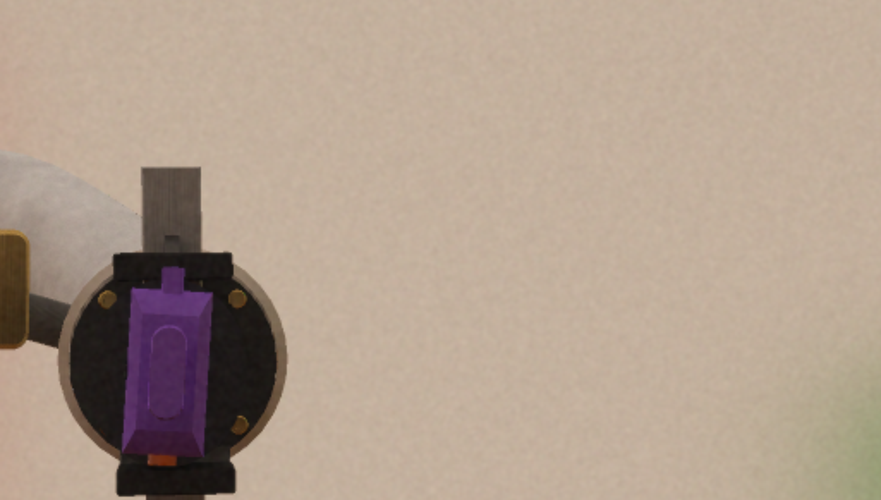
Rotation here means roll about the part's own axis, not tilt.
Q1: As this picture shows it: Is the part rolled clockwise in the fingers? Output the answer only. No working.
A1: yes

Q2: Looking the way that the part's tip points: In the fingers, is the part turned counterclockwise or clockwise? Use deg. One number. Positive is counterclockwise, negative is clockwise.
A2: 4.2

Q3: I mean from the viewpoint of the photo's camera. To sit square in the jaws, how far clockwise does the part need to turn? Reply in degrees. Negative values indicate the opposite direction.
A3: -4.2

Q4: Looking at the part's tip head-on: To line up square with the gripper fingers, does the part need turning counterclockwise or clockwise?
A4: counterclockwise
